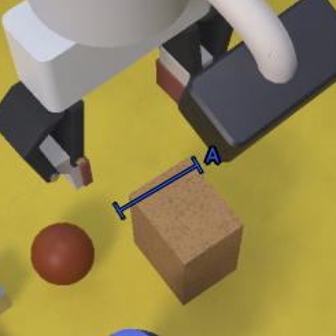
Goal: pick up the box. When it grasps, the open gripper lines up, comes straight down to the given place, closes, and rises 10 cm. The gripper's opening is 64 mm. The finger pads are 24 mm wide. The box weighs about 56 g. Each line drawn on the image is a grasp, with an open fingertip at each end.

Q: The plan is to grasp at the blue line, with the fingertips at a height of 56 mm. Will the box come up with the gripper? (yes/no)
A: yes
